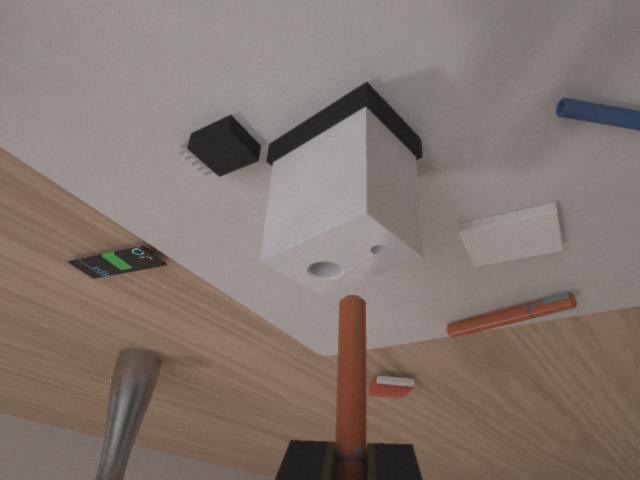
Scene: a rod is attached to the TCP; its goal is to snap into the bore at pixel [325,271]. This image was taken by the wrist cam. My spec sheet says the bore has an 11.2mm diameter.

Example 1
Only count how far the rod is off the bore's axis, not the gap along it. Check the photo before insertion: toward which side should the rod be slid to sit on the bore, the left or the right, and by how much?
The left, 9.7 mm

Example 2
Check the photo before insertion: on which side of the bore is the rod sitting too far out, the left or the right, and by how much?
The right, 9.7 mm

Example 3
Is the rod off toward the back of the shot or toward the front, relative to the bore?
Toward the back

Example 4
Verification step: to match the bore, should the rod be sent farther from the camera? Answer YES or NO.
NO

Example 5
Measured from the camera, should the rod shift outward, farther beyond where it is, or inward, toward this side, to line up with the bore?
Inward
